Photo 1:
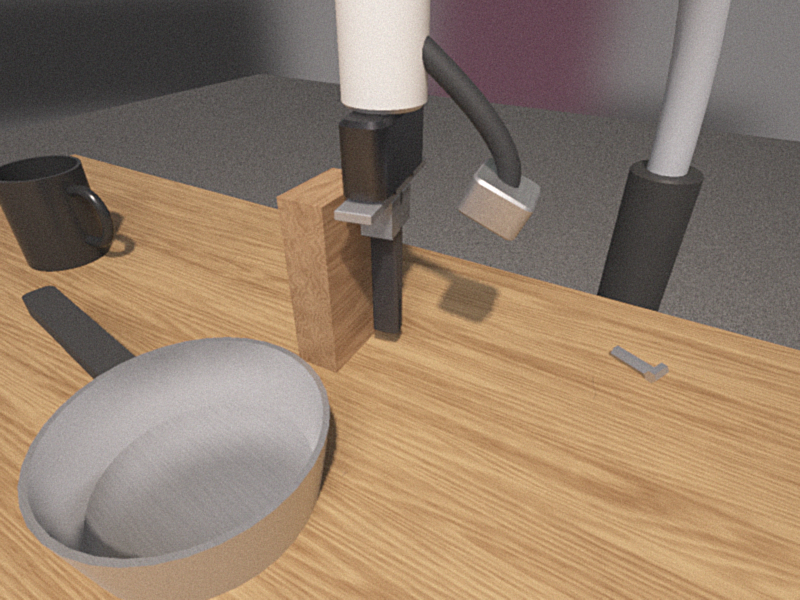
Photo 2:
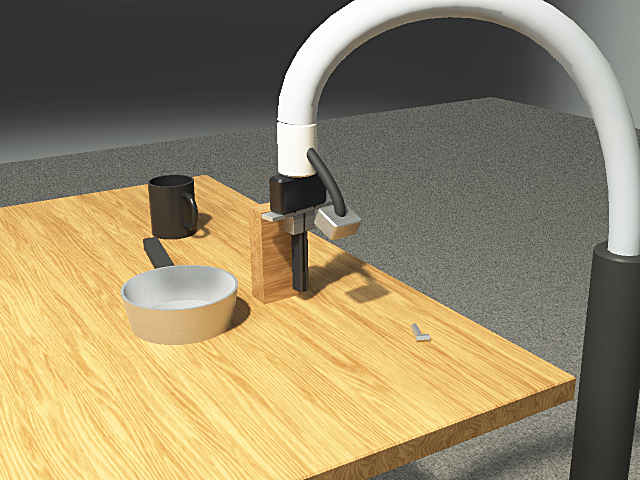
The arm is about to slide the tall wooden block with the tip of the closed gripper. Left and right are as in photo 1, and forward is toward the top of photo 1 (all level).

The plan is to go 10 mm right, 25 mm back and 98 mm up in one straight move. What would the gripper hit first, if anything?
Nothing
